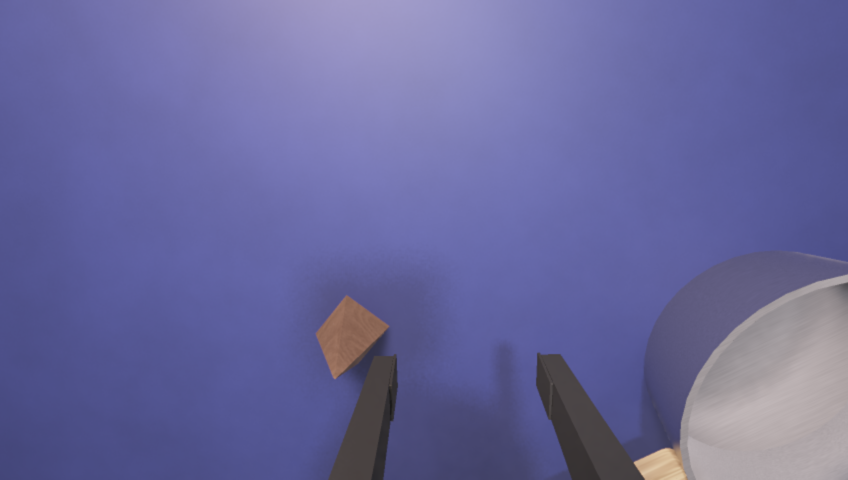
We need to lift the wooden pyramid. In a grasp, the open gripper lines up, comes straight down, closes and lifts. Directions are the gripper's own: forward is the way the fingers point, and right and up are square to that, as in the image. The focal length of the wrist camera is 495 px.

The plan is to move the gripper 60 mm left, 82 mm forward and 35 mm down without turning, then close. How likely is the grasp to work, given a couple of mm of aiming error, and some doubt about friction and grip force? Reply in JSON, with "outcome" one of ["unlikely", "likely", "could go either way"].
{"outcome": "likely"}

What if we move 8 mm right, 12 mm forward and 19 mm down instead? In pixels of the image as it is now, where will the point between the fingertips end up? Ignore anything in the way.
(485, 397)

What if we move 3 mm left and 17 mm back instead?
(461, 397)
